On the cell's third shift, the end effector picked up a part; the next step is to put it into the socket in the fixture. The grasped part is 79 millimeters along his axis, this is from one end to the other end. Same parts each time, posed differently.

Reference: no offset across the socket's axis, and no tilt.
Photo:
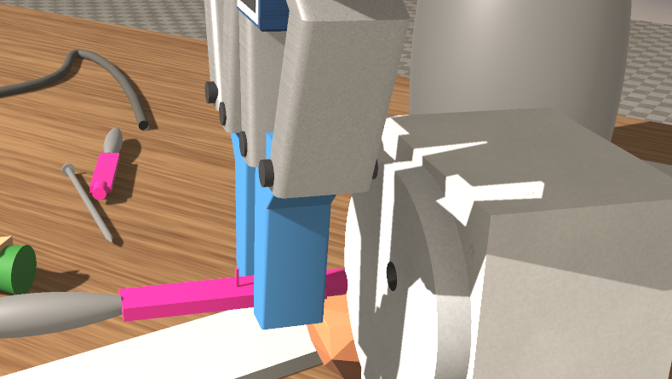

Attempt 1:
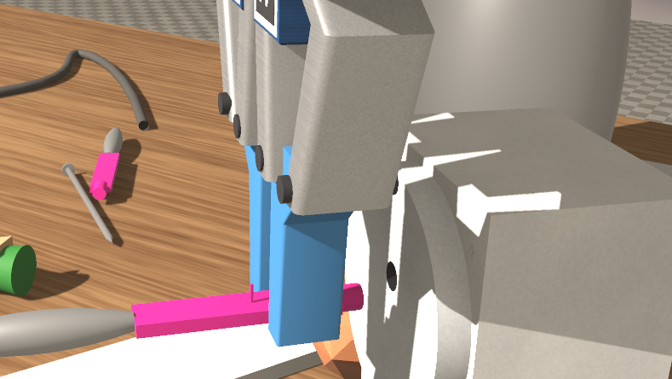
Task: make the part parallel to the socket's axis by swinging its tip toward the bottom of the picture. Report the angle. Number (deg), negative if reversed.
0
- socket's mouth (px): (391, 276)
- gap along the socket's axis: 8.8 mm

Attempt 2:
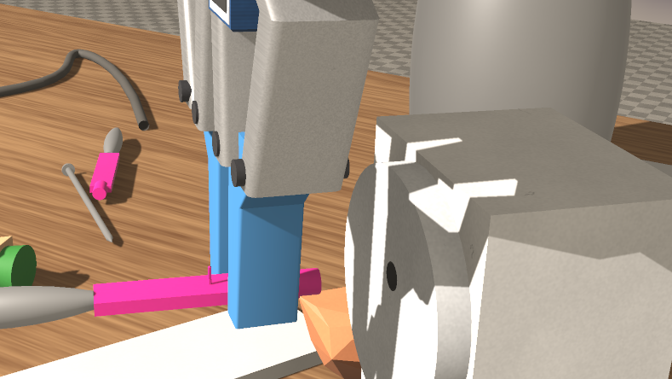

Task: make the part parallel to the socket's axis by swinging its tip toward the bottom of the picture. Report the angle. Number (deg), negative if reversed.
-1
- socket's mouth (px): (391, 276)
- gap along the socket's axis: 15.3 mm

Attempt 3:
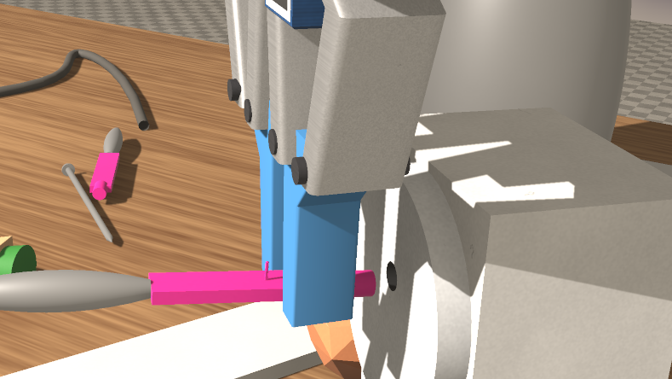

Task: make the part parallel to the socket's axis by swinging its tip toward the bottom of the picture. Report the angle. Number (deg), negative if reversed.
-4
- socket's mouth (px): (391, 276)
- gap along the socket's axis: 5.0 mm

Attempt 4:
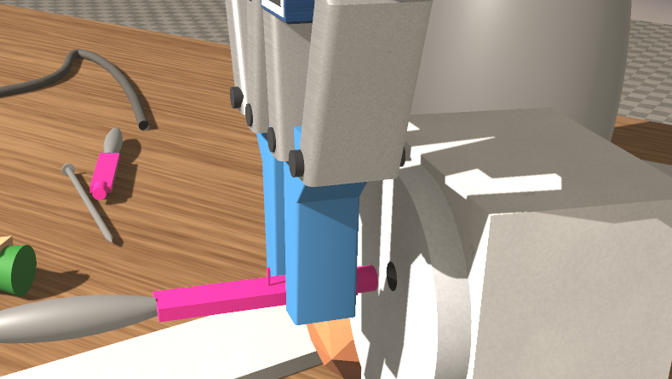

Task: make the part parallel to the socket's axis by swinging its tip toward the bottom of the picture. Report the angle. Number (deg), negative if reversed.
1
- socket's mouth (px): (391, 276)
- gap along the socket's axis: 4.0 mm

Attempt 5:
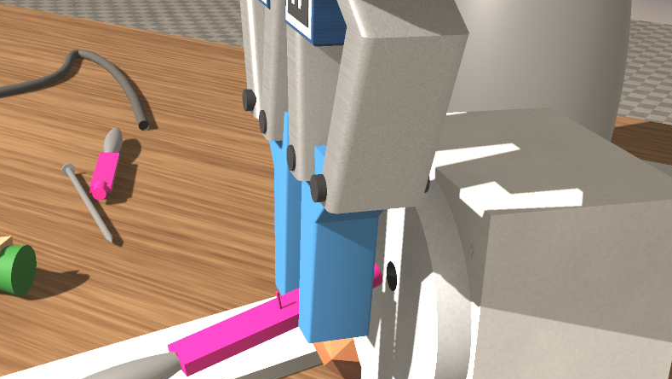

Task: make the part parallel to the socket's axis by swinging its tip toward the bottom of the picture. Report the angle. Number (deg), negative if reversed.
16
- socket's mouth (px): (391, 276)
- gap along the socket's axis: 3.7 mm

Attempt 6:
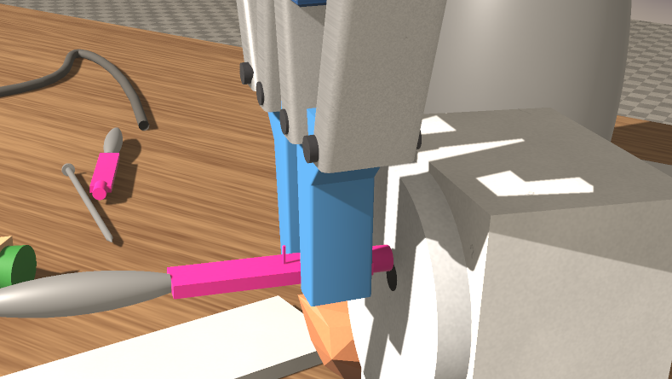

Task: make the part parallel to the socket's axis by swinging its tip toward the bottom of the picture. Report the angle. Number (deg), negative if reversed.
1
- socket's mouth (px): (391, 276)
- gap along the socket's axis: 1.2 mm

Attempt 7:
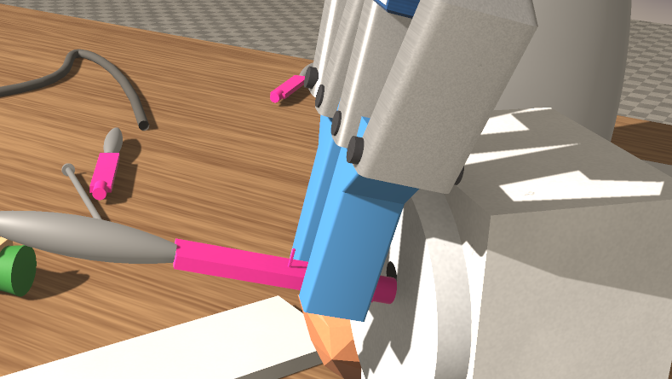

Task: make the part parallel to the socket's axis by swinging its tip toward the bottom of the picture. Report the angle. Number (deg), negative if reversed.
-15
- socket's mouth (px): (391, 276)
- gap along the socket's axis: 1.5 mm
